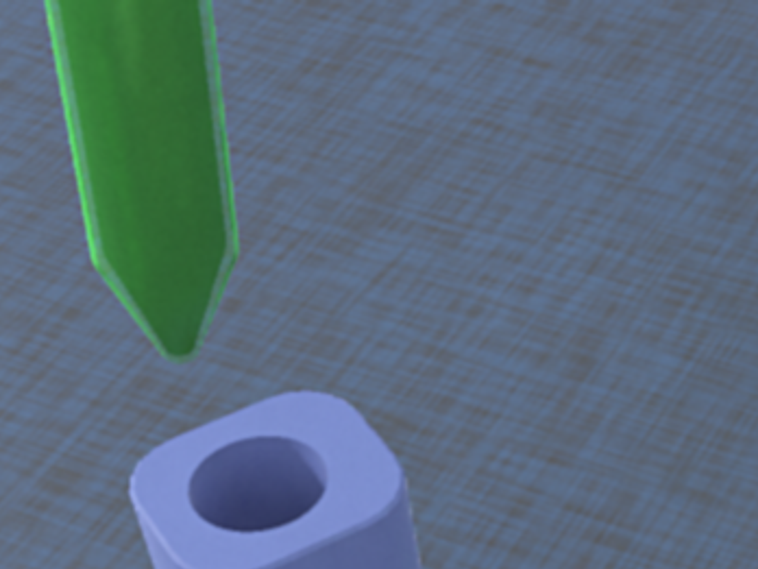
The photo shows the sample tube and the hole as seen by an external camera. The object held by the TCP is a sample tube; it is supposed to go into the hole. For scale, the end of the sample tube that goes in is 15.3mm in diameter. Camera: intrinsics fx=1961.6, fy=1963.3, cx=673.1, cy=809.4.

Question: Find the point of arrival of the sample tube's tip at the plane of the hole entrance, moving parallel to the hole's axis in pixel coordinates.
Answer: (214, 473)
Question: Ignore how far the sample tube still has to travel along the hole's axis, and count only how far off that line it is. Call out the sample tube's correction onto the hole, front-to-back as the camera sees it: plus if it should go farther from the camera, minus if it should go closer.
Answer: -3 mm
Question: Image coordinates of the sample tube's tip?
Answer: (180, 352)
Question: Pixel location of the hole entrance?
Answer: (258, 483)
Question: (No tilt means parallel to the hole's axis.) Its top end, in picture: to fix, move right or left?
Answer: left
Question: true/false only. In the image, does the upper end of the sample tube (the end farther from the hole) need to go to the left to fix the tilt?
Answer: true
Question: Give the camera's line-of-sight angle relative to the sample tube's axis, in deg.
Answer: 51.2 degrees
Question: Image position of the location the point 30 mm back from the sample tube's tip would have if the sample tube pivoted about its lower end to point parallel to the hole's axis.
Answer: (113, 113)
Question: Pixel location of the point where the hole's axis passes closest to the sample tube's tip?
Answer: (226, 361)
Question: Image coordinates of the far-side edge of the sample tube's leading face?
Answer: (177, 341)
